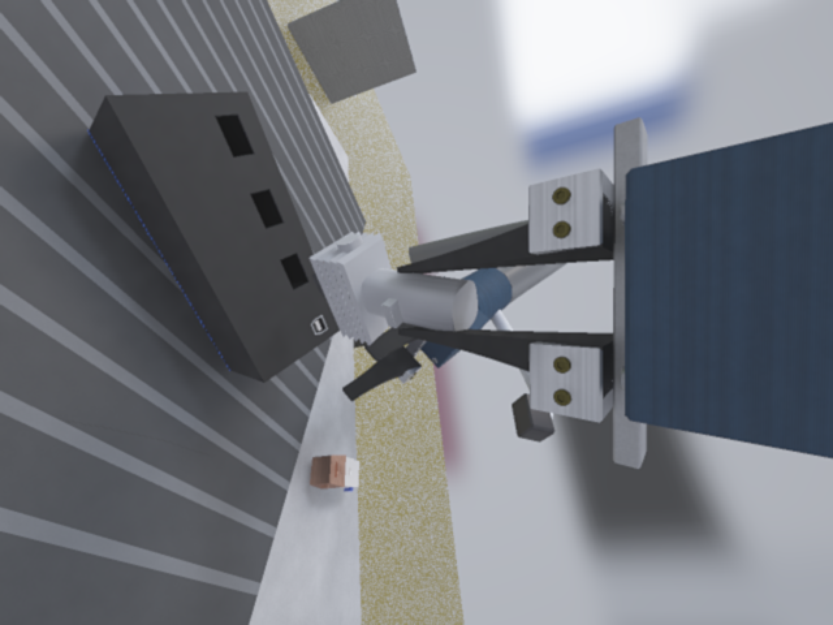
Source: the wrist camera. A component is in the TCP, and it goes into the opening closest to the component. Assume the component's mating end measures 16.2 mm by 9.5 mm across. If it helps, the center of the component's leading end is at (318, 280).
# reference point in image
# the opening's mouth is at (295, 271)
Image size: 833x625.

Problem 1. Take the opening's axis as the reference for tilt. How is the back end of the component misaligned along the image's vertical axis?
Tilted down

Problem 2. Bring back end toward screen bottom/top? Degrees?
Toward screen top, 8.4°

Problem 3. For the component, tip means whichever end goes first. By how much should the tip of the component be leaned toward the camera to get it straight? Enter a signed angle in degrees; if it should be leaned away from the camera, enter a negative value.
-3.2°

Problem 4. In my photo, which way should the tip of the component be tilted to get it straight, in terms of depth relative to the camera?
Away from the camera

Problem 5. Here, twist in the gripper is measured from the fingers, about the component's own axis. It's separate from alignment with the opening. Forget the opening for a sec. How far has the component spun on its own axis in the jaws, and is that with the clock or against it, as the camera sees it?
32.3 degrees against the clock

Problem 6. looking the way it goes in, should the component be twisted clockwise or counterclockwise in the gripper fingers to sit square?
clockwise

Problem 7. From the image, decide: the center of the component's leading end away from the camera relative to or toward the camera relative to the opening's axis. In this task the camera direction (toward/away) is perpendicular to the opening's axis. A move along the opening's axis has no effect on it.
Toward

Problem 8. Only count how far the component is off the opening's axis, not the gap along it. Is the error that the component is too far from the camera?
No

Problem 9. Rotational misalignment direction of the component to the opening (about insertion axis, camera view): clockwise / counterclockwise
counterclockwise

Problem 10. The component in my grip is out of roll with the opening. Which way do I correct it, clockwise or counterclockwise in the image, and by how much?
Clockwise, by 6.3°.
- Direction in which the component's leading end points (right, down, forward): [-0.80, -0.18, 0.57]
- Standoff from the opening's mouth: 26 mm
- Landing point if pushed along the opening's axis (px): (291, 281)
